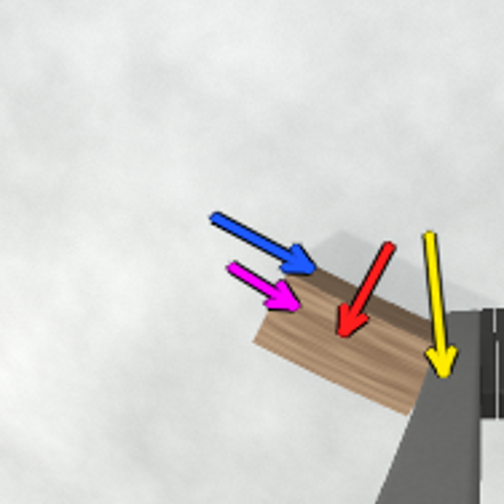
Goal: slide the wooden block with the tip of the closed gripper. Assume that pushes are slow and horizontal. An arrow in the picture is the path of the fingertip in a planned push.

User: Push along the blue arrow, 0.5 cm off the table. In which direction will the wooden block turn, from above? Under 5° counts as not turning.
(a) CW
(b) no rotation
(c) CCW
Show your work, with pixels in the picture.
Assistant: The push goes from (215, 217) to (309, 268).
In the picture, it goes mostly right.
The center of mass is at (351, 337). Projected to the push's height, it's at (353, 332).
The push's line passes above the center of mass.
Pushing right, above the center of mass, turns it clockwise.
Answer: a
